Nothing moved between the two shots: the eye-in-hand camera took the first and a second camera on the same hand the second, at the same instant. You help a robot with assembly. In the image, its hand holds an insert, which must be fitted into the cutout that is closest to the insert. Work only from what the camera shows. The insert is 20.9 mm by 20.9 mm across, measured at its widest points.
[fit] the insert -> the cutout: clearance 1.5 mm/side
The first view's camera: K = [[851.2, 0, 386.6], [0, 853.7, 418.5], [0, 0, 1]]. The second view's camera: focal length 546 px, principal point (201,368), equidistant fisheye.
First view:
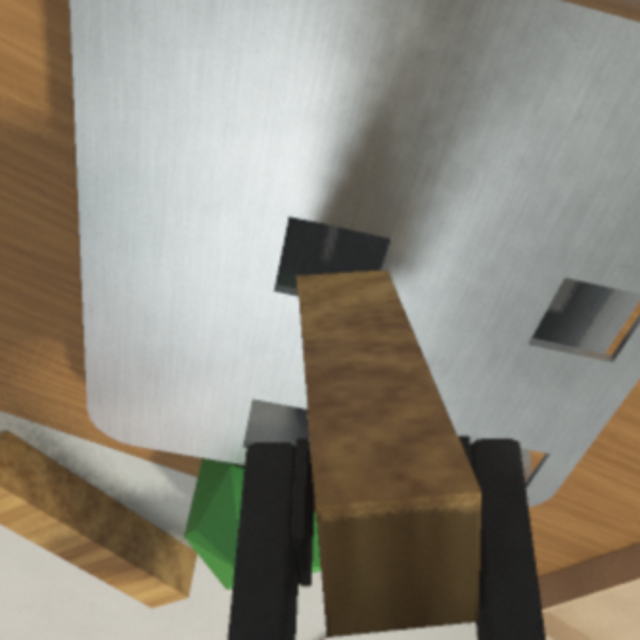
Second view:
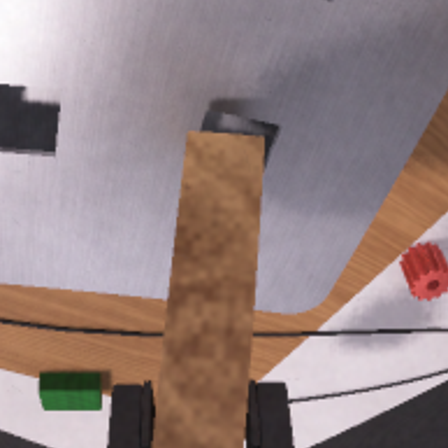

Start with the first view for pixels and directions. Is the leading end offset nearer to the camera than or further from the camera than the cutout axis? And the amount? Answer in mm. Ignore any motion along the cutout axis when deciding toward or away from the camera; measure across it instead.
Further, 5.4 mm
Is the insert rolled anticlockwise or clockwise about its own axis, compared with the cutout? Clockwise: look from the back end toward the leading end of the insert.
Anticlockwise
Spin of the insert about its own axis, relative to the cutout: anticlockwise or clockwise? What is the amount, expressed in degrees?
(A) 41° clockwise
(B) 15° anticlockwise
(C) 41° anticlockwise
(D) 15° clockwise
B
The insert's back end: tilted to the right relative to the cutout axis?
Yes
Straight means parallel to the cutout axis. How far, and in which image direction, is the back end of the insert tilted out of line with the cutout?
6° to the right
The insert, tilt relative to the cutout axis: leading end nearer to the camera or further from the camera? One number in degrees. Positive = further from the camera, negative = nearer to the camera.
+26
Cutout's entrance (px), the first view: (330,266)
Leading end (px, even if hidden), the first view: (344,315)
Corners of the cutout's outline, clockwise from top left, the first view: (288,215), (391,238), (368,311), (273,292)
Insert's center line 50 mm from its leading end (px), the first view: (365,408)
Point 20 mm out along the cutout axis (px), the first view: (323,327)
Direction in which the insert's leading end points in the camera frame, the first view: [-0.12, -0.44, 0.89]
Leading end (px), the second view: (225,152)
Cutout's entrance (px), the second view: (234,149)
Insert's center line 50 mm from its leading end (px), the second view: (210,319)
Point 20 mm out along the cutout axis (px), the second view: (242,187)
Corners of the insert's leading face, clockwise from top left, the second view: (190,130), (261,136), (256,171), (192,166)
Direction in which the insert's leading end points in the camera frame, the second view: [0.09, -0.98, 0.17]
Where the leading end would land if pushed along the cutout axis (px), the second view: (222,134)
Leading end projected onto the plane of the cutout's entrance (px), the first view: (347,285)
